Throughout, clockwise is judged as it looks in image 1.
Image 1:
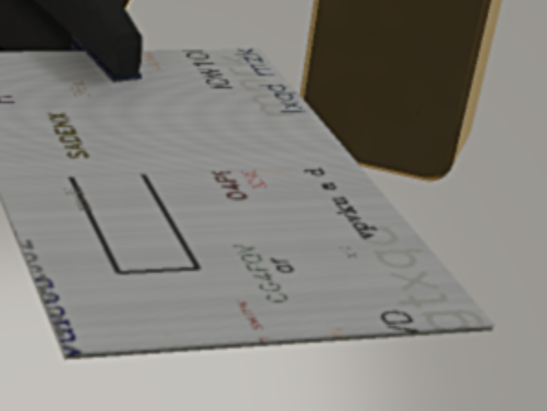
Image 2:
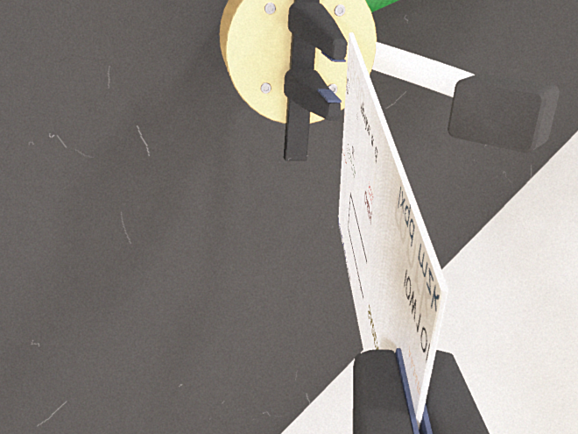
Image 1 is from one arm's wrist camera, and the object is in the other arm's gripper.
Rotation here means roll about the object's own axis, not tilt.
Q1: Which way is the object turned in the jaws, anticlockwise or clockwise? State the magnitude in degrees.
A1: Clockwise, 3 degrees
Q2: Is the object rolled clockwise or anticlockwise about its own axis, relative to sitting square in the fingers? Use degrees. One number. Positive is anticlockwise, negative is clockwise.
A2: -3
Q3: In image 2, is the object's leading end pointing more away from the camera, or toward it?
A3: Away
